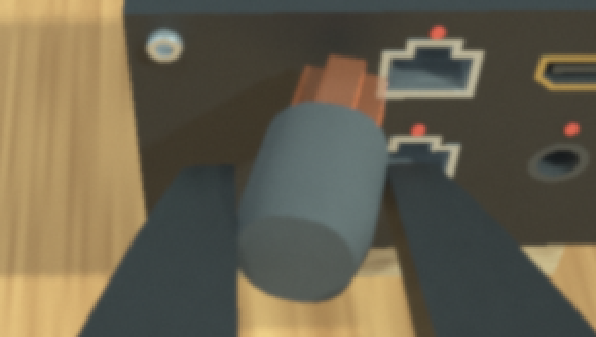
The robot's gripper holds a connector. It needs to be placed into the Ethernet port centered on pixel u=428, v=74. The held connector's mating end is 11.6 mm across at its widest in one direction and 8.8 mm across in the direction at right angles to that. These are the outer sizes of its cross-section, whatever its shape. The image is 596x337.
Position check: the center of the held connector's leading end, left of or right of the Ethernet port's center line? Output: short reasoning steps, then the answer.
Tip at x=344, y=90, Ethernet port at x=428, y=74
Gap along the axis ≈ 5.7 mm
Pushed straight in, it lands at x=341, y=62
Its miss has a component of 84.6 px left
Scale that way ≈ 6.92 px/mm
Offset = 84.6 / 6.92 = 12.2 mm
So: left
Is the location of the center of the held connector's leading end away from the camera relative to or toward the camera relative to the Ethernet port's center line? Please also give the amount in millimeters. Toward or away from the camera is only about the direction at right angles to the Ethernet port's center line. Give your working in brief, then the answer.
Tip at x=344, y=90, Ethernet port at x=428, y=74
Gap along the axis ≈ 5.7 mm
Pushed straight in, it lands at x=341, y=62
Its miss has a component of 25.3 px toward the camera
Scale that way ≈ 4.75 px/mm
Offset = 25.3 / 4.75 = 5.3 mm
So: 5.3 mm toward
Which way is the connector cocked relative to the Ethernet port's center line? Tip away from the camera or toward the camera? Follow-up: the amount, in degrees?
18° away
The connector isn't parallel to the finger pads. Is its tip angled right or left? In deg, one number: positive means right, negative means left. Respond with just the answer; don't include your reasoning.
14
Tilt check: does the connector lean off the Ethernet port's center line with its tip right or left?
right
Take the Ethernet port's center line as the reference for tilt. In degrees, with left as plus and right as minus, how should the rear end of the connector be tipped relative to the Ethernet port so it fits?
-11°
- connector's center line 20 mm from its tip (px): x=321, y=170
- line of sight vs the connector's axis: 32°
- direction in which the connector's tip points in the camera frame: [0.22, -0.57, 0.79]
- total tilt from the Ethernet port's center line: 21°
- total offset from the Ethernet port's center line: 13.3 mm
